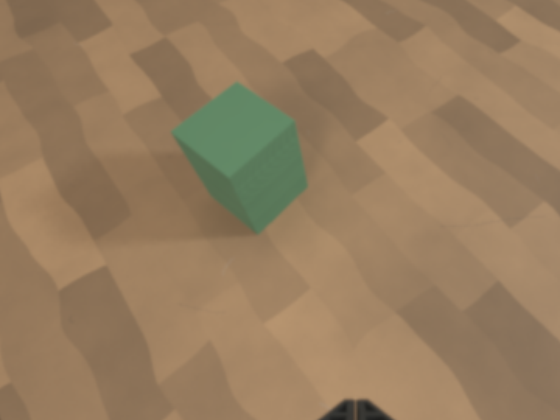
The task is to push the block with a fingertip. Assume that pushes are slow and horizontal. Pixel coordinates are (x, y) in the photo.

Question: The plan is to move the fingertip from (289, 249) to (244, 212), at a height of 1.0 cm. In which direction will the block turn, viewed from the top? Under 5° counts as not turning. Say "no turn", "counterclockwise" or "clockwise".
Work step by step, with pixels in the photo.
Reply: In the photo, it goes mostly left.
The center of mass is at (248, 162). Projected to the push's height, it's at (256, 183).
The push's line passes below the center of mass.
Pushing left, below the center of mass, turns it clockwise.
Answer: clockwise
